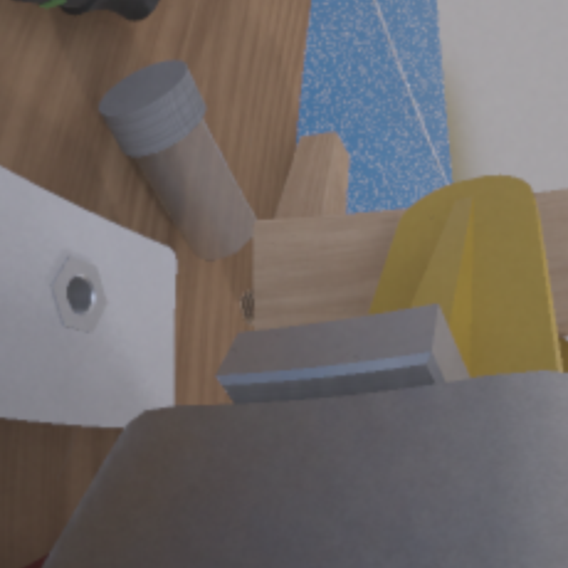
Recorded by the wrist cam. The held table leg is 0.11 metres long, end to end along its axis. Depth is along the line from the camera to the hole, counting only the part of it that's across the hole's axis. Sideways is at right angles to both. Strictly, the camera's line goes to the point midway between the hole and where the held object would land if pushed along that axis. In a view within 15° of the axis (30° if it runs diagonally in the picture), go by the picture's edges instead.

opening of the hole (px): [81, 295]
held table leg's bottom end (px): [248, 307]
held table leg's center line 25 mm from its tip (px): [353, 299]
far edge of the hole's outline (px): [93, 295]
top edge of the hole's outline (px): [80, 276]
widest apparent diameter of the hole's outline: 37 px
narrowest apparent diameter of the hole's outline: 25 px
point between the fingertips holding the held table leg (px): [498, 272]
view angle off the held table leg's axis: 58°
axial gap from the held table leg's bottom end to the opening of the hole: 46.1 mm
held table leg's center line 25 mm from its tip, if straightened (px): [355, 302]
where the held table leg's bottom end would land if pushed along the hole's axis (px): [96, 307]

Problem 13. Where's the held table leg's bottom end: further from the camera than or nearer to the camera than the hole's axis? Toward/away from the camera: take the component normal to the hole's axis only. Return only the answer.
further

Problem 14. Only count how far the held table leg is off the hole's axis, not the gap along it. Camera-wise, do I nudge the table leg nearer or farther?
nearer
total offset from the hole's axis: 6.1 mm
